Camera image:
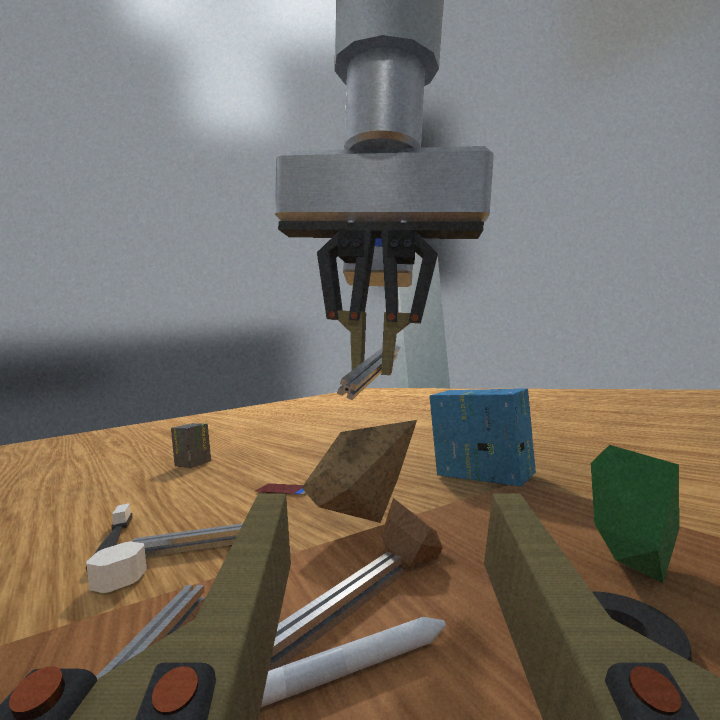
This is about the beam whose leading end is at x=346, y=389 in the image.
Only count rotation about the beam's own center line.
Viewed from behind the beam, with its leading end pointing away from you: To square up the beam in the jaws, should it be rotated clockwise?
yes
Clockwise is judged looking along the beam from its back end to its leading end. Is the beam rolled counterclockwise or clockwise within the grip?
counterclockwise
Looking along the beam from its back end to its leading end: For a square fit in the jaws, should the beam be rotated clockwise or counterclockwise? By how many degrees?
17° clockwise
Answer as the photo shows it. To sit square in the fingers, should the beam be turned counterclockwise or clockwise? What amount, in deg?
17° counterclockwise
